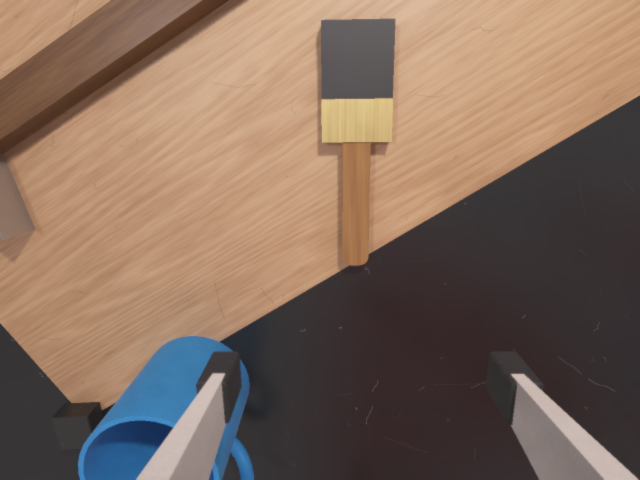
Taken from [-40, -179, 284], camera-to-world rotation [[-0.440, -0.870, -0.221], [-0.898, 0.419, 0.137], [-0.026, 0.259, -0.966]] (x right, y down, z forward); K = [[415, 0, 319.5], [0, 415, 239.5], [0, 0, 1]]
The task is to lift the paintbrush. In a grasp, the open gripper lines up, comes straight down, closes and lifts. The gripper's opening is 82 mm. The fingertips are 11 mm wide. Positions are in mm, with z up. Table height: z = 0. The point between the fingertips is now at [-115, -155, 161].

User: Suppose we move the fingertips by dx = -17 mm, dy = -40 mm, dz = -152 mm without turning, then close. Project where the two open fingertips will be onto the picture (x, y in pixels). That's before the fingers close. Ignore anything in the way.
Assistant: [349, 243] and [470, 243]

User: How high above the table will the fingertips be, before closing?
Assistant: 9 mm

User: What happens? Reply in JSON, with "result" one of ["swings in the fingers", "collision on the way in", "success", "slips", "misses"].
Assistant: {"result": "collision on the way in"}

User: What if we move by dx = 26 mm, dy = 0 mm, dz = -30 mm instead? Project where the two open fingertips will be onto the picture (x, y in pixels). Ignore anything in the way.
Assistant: [224, 272] and [434, 271]

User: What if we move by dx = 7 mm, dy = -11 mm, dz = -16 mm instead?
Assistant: [266, 318] and [492, 317]

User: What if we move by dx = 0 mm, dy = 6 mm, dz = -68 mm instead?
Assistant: [260, 297] and [426, 296]

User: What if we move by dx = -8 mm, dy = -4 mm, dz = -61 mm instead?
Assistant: [282, 308] and [454, 308]
